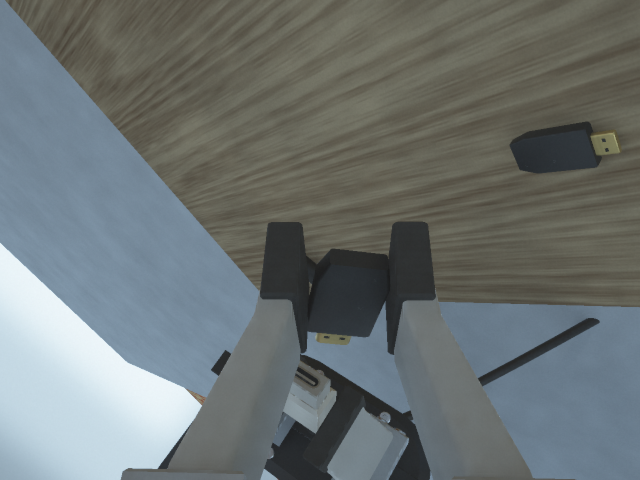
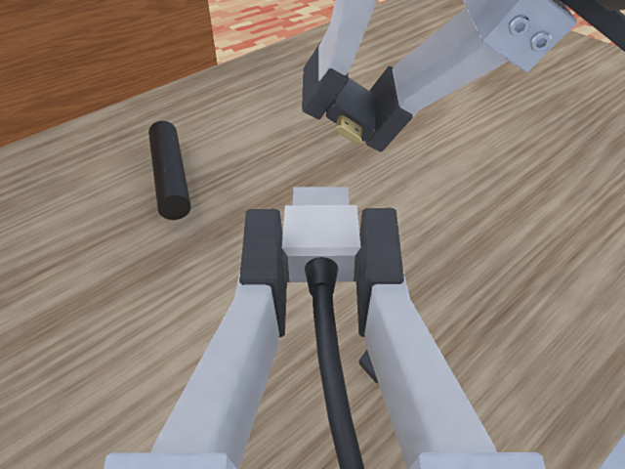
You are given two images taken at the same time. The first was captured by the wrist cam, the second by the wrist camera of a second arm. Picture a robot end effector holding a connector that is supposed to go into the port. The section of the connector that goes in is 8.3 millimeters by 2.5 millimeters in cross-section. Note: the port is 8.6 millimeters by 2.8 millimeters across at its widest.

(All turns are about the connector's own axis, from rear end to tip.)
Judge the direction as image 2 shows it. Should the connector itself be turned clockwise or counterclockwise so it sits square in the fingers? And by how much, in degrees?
0°

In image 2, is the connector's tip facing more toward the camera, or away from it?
toward

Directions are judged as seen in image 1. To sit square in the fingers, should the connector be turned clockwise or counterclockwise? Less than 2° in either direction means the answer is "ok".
ok
